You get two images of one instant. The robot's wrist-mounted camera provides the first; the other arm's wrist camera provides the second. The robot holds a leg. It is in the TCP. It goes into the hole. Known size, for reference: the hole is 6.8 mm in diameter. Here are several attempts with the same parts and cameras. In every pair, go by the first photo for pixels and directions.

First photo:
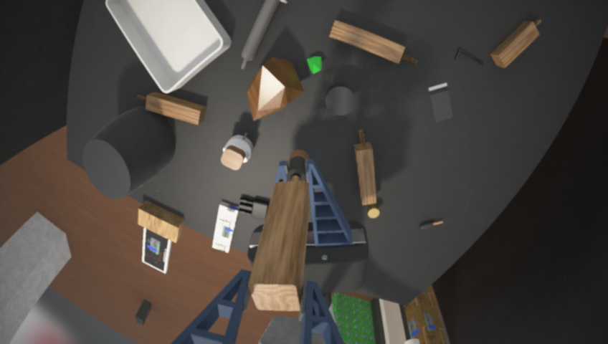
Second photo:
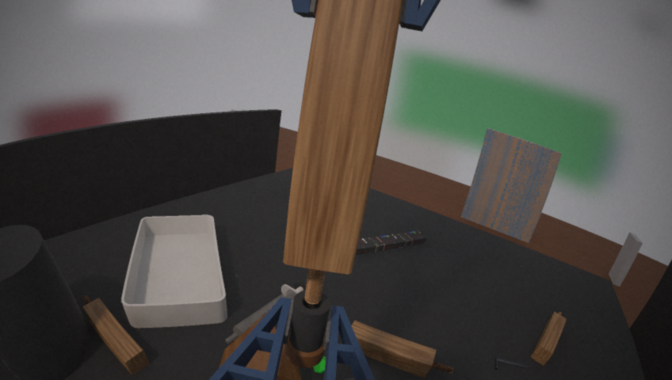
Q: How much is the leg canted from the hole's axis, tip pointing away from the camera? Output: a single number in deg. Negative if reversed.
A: 0
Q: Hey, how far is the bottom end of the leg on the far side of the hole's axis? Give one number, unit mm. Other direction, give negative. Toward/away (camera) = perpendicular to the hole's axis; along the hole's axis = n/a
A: 0.0
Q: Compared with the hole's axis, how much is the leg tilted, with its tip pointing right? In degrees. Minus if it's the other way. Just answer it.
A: 0
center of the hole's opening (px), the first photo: (295, 177)

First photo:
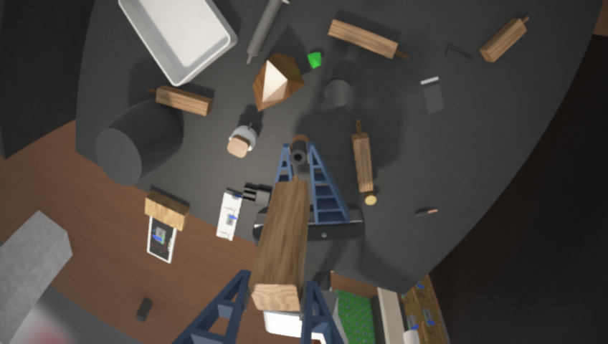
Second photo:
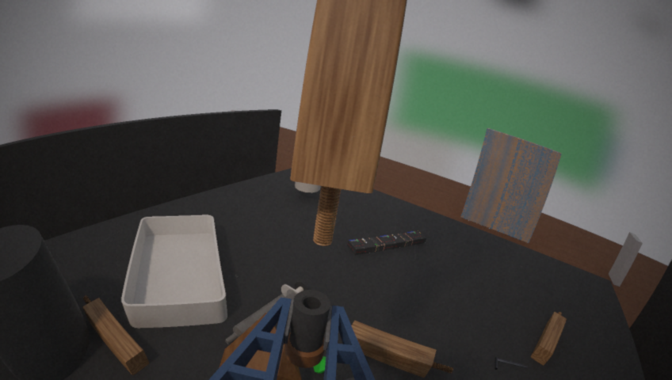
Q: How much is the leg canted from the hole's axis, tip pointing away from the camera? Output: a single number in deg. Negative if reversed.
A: 0
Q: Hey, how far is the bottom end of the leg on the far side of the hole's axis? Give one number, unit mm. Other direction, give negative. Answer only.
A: 3.2
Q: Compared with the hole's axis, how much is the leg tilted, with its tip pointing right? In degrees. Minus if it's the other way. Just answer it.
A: 0
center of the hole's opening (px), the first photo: (298, 157)

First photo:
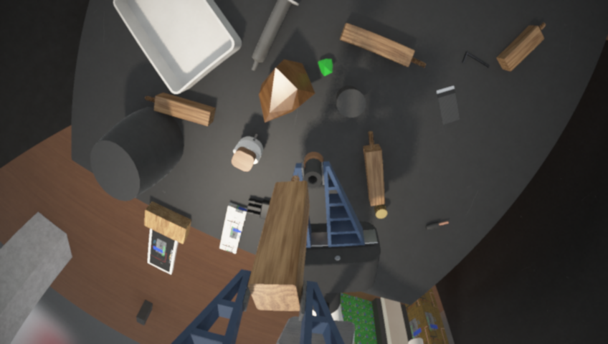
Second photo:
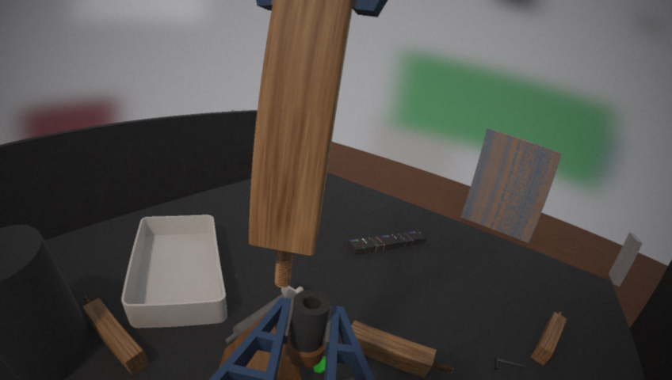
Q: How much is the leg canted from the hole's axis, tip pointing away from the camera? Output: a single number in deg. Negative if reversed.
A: 0
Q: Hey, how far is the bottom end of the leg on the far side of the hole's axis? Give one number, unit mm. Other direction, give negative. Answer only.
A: -1.4
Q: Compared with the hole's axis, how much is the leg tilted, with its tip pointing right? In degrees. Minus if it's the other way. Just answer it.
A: 0
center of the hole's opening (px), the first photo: (312, 179)
